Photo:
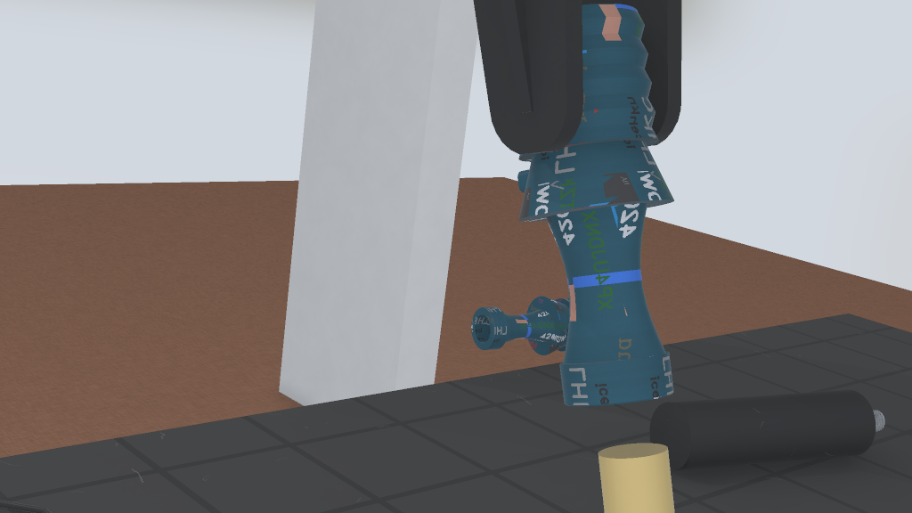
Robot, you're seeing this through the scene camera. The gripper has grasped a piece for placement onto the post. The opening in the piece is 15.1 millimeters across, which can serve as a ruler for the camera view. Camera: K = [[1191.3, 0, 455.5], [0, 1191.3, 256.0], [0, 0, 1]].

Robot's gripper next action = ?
Tilt the piece's rear end 4° nearer to the camera, pivoting on its leading end. Move the piece 1.7 mm to the right and 0.8 mm nearer to the camera. Then push it straight on.
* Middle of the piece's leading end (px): (618, 398)
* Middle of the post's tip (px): (632, 450)
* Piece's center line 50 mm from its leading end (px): (589, 158)
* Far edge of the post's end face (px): (631, 443)
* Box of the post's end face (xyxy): [598, 443, 667, 458]
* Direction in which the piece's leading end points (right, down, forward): [0.12, 0.99, -0.04]

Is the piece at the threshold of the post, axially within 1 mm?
No
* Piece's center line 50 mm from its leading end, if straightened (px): (592, 156)
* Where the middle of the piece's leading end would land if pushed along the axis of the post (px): (624, 450)
